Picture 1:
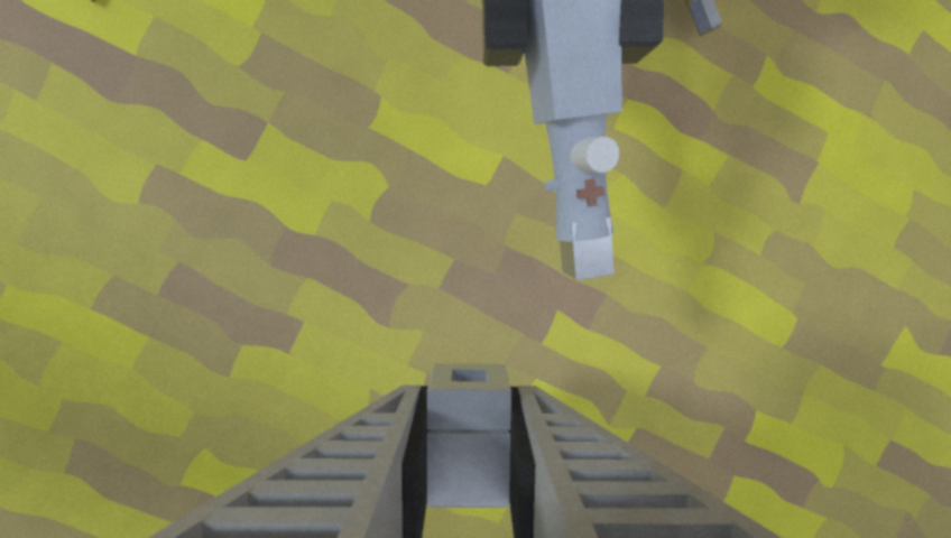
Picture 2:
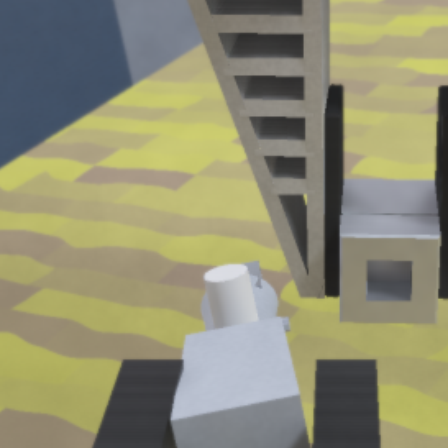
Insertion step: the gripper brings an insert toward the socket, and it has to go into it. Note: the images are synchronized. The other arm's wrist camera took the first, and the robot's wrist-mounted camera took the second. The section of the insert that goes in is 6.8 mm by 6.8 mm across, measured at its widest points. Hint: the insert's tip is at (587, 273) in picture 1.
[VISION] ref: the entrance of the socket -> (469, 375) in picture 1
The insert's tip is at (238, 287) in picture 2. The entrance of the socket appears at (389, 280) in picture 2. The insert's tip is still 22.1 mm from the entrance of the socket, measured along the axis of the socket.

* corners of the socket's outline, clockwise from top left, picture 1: (452, 369), (486, 369), (487, 381), (450, 381)
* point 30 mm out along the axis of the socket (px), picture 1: (470, 225)
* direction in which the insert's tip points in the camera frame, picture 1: [0.13, 0.96, 0.24]
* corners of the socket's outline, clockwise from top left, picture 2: (366, 260), (412, 260), (411, 301), (366, 300)
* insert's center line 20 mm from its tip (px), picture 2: (241, 346)
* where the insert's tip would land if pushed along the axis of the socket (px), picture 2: (255, 221)
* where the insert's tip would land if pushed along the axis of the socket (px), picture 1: (582, 394)

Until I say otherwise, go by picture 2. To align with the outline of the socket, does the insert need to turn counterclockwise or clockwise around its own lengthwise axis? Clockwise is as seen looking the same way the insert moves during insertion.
clockwise

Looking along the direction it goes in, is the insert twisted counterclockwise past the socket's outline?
Yes.

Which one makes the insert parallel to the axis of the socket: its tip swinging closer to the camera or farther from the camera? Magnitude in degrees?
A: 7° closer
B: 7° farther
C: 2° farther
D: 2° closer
A

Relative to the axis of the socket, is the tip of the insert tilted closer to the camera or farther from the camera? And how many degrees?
7° farther

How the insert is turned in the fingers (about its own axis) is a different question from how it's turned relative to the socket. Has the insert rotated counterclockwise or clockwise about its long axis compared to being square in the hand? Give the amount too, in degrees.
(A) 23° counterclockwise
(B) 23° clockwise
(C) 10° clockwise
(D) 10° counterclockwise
D

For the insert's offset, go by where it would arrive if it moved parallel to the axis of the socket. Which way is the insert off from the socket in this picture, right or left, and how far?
Left, 21.5 mm

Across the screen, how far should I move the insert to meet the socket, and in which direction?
21.5 mm to the right

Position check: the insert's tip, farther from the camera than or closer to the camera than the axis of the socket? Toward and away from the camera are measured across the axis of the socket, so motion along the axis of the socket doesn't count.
closer

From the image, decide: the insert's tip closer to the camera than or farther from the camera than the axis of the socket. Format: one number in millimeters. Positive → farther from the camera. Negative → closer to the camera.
-7.6

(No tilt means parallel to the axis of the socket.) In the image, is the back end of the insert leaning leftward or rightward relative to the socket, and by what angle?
Rightward, 7°

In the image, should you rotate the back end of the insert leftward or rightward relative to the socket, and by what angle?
Leftward, 7°

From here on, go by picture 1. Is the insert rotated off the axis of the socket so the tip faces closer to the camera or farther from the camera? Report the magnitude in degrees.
7° farther

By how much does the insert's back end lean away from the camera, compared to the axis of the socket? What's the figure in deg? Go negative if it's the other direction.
-7
